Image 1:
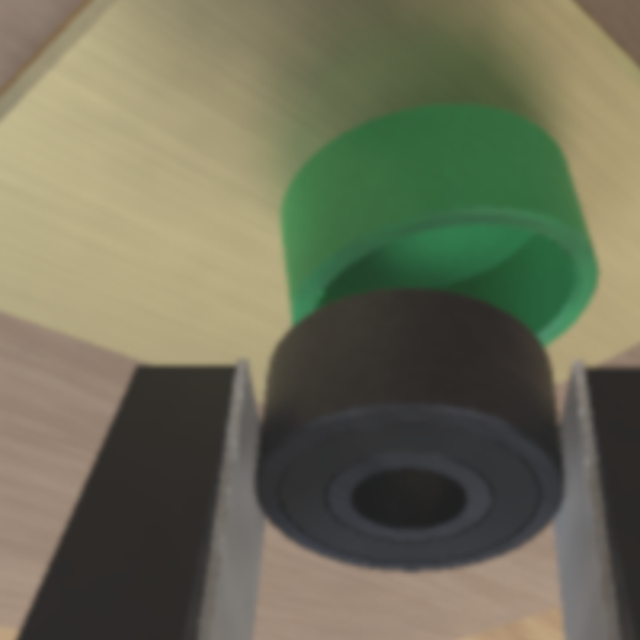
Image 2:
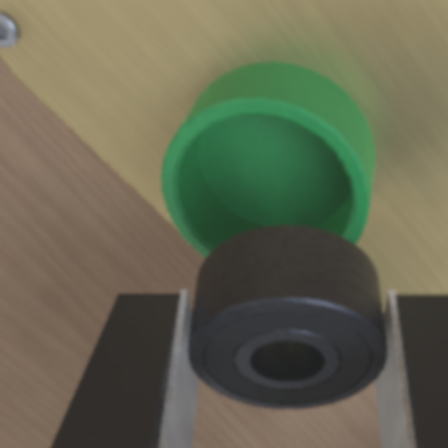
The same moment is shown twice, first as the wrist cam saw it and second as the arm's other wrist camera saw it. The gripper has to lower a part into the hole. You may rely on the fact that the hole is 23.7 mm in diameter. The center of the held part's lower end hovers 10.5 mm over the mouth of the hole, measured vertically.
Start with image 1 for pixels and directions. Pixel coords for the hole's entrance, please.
(446, 310)
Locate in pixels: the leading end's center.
(409, 386)
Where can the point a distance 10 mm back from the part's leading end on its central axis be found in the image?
(409, 493)
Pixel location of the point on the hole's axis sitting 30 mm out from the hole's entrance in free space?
(515, 637)
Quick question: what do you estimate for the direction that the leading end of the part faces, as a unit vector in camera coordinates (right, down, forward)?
[0.02, -0.78, 0.63]
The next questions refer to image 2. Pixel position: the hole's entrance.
(262, 201)
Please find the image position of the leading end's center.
(287, 290)
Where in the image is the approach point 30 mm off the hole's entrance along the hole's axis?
(203, 367)
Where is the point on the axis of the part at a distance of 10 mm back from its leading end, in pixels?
(287, 357)
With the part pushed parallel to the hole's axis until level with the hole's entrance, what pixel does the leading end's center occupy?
(300, 241)
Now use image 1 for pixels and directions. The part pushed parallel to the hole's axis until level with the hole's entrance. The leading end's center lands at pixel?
(390, 280)
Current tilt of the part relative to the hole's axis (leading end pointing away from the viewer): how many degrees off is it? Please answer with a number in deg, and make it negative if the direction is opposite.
+11
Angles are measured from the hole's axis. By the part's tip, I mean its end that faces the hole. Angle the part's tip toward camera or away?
toward
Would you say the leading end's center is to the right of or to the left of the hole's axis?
Left
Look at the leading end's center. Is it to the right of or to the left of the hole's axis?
Left
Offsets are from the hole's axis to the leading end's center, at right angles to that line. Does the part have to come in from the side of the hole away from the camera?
No
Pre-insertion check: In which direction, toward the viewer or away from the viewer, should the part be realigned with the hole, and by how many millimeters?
Away from the viewer, 7 mm
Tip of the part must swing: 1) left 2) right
1
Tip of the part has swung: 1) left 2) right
2
